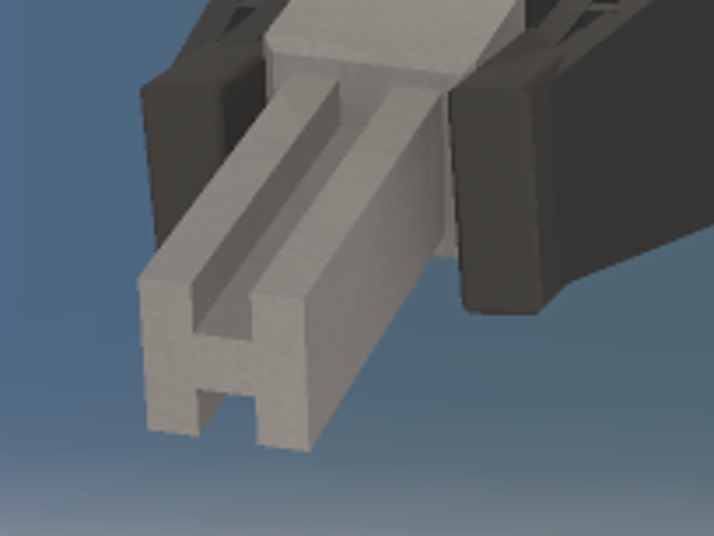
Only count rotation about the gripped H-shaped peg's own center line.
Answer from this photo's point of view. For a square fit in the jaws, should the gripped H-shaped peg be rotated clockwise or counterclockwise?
Counterclockwise
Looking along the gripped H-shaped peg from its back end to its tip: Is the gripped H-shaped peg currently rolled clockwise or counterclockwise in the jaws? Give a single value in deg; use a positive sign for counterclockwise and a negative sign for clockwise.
6.4
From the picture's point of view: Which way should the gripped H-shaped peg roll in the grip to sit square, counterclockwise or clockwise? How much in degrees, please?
6.4 degrees counterclockwise
